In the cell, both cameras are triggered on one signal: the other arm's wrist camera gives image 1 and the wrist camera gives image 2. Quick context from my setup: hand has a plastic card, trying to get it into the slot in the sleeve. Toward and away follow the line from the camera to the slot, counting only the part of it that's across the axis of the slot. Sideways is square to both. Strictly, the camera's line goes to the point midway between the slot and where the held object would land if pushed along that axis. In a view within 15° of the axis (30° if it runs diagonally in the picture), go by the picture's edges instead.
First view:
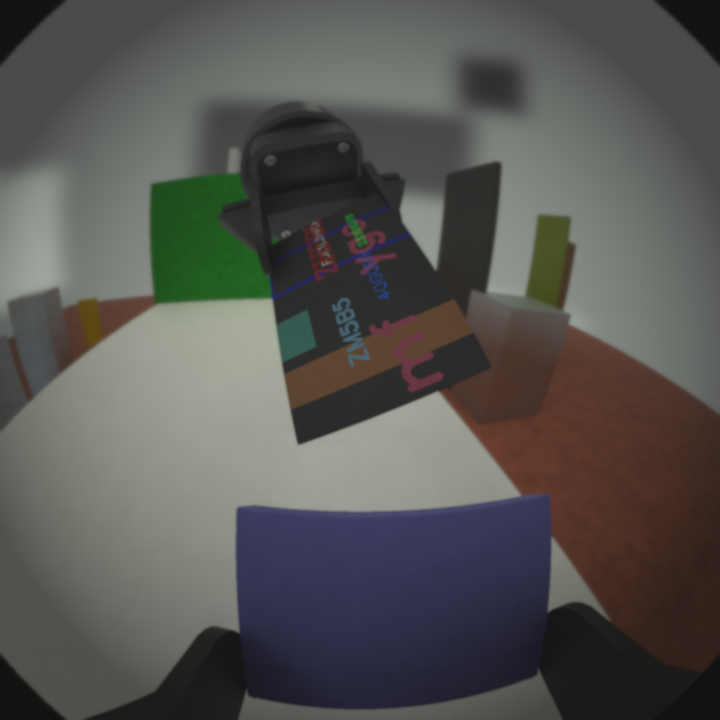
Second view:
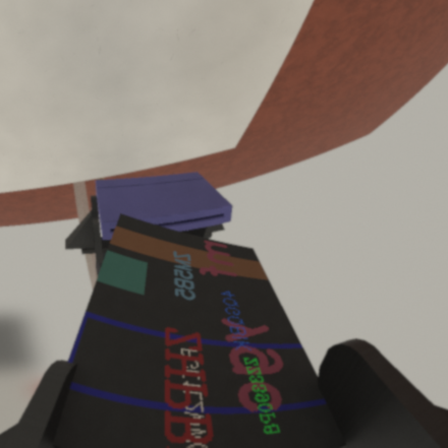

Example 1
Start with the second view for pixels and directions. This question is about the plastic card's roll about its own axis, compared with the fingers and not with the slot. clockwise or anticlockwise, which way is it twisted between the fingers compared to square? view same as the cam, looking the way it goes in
clockwise

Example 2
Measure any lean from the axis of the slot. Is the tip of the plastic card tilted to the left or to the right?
The tip is tilted to the right.

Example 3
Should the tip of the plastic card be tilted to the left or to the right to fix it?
The tip should be tilted to the left.

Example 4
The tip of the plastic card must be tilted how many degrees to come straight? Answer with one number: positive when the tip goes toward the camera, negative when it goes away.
+11°

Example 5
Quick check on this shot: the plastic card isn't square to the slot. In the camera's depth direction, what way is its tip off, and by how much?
Away from the camera, 11°

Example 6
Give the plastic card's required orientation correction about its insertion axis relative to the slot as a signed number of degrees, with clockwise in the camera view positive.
-19°

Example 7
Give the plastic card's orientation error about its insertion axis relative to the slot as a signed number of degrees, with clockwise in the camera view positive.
19°

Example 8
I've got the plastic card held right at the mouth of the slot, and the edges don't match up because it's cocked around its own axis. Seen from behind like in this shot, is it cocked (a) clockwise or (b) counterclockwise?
a

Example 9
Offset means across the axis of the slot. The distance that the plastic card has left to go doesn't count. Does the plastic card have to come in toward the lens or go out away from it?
out

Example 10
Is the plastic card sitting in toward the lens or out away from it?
in
